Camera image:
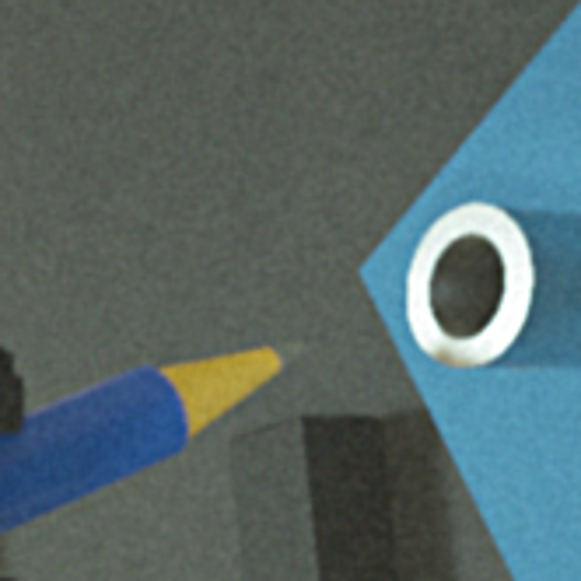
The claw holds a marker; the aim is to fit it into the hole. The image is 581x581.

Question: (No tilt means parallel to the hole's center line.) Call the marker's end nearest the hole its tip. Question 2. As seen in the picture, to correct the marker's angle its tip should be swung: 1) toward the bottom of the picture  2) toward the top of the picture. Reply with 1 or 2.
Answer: 1

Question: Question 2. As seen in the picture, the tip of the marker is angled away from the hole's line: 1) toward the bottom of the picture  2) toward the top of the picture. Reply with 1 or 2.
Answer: 2

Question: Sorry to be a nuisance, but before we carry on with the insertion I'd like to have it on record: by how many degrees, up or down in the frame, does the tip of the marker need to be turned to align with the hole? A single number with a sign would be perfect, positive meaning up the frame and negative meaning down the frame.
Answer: -20°

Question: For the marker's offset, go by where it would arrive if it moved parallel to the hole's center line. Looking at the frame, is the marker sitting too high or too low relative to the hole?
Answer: Too low

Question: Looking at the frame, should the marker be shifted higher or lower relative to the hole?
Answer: Higher

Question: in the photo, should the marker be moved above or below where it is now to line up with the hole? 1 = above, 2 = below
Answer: 1

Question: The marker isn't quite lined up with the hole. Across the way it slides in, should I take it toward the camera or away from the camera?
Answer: toward

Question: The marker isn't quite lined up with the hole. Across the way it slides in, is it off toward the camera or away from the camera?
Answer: away

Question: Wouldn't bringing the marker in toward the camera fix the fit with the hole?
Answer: Yes

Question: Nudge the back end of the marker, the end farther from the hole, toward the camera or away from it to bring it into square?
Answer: Away from it

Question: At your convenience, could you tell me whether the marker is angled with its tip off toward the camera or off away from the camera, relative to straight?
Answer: Away

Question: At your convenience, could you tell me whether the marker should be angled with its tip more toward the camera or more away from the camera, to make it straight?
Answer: Toward
